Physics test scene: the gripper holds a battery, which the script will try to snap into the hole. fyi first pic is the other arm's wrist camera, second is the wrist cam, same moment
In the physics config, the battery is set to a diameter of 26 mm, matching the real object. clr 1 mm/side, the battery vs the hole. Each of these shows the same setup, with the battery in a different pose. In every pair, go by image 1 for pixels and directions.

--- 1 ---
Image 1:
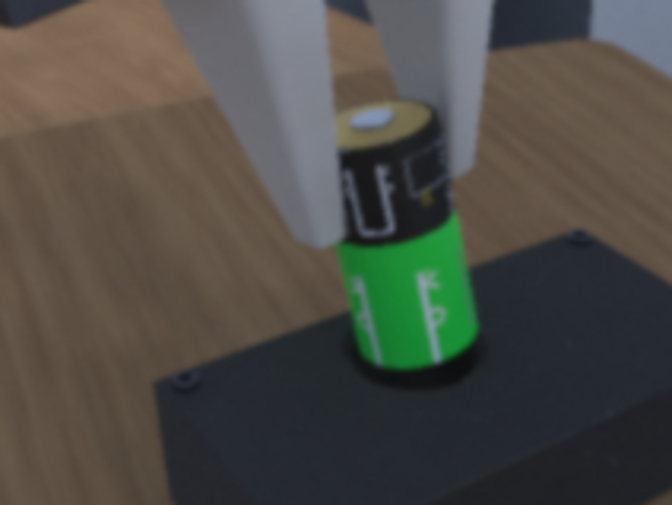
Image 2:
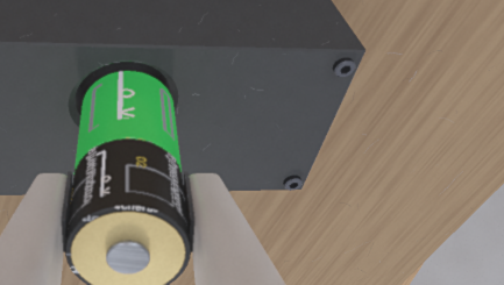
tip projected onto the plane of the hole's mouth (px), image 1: [418, 345]
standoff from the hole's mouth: 2.6 mm

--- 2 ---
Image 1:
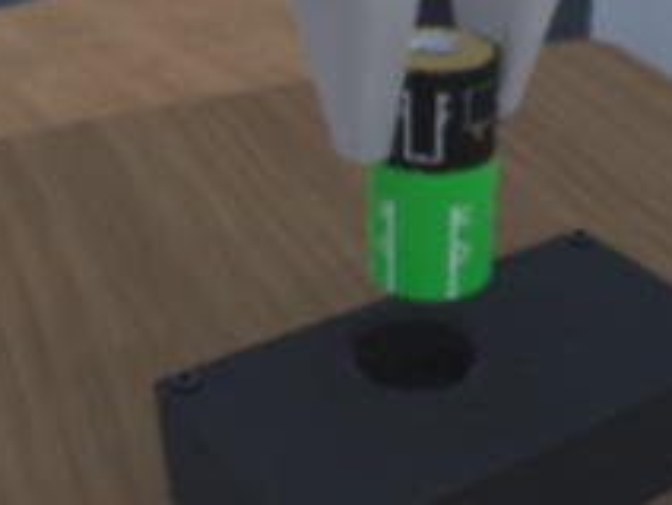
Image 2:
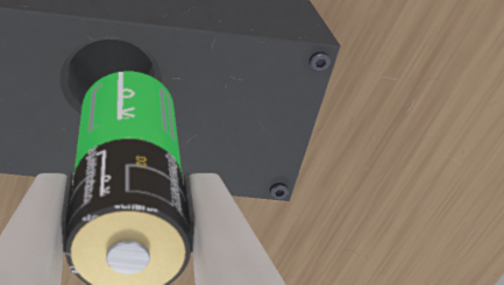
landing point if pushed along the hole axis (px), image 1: [428, 335]
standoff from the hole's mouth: 17.0 mm
